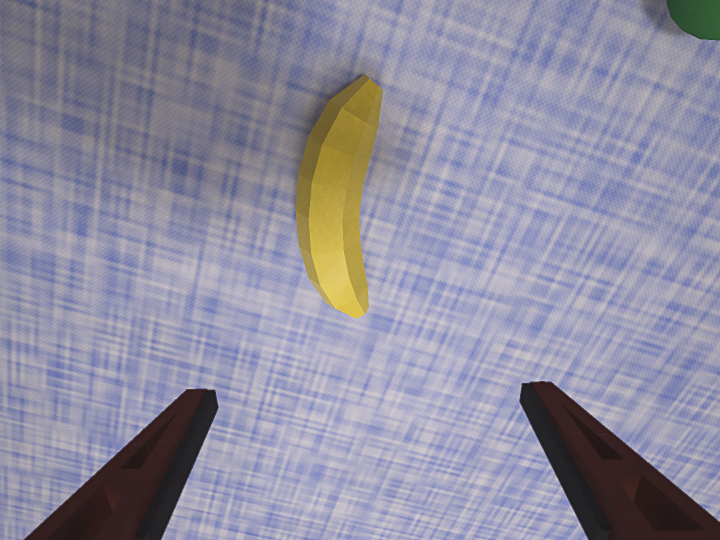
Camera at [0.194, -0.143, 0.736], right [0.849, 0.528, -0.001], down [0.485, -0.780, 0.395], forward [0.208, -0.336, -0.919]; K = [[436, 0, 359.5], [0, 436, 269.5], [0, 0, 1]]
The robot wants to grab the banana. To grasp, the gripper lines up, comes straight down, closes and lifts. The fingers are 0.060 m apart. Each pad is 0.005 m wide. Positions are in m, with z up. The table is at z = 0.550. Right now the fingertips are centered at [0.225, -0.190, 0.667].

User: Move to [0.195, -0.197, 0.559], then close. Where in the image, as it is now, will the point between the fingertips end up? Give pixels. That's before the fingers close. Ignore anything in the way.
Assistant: [295, 205]

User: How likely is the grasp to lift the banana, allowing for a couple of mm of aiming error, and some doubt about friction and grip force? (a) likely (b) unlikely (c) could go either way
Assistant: a

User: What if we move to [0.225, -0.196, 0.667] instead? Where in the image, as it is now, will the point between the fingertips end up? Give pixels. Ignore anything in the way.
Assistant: [351, 415]

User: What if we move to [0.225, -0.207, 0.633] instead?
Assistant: [334, 356]
